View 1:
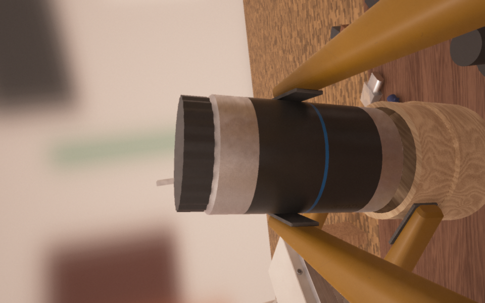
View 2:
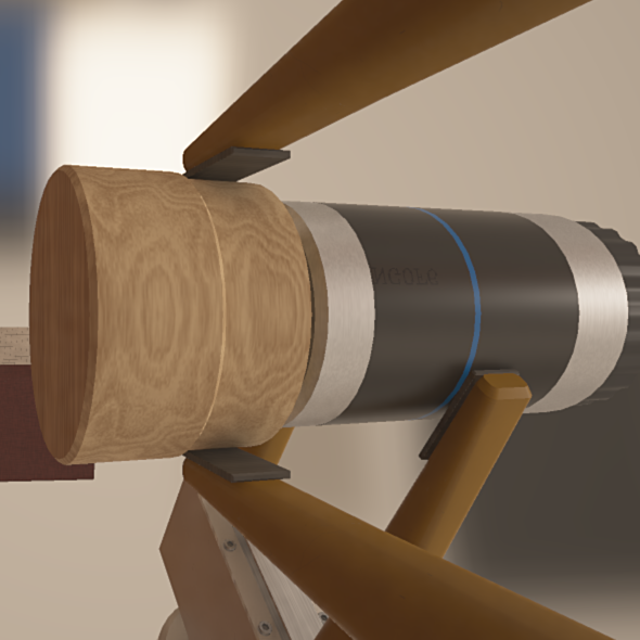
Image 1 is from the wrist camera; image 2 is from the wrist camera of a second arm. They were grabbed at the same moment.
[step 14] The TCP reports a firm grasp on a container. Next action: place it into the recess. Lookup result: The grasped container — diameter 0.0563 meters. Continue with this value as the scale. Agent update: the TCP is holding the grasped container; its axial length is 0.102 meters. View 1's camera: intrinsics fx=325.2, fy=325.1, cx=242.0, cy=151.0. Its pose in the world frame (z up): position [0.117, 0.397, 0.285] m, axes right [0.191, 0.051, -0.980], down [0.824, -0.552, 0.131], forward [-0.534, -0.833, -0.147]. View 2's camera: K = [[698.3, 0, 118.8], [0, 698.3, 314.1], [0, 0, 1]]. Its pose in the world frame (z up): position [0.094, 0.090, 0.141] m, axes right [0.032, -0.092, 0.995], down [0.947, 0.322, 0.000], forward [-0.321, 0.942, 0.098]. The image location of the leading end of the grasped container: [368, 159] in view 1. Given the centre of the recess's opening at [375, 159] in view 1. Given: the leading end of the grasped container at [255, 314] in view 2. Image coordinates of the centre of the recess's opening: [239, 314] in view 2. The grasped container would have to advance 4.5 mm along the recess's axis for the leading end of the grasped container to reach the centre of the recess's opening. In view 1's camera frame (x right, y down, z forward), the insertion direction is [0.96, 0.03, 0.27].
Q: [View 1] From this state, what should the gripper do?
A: It's lined up and straight, so guide it straight in.

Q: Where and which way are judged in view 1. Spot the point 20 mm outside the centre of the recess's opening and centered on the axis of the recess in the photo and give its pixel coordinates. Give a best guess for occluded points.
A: [343, 158]

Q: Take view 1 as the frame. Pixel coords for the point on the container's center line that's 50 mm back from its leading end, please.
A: [283, 156]

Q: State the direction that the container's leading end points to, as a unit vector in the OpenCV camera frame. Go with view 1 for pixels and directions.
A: [0.96, 0.04, 0.27]

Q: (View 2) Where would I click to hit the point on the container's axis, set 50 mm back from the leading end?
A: [420, 313]

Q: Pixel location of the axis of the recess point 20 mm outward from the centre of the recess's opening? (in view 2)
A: [309, 314]

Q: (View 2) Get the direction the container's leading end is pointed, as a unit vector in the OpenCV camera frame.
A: [-0.95, 0.00, -0.30]

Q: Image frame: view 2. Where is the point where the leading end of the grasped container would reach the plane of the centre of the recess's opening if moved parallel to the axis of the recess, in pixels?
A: [239, 314]

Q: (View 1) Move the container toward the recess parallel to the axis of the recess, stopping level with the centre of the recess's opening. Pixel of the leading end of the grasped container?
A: [375, 159]

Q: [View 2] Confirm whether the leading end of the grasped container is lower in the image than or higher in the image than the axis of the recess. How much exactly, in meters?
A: 0.000 m
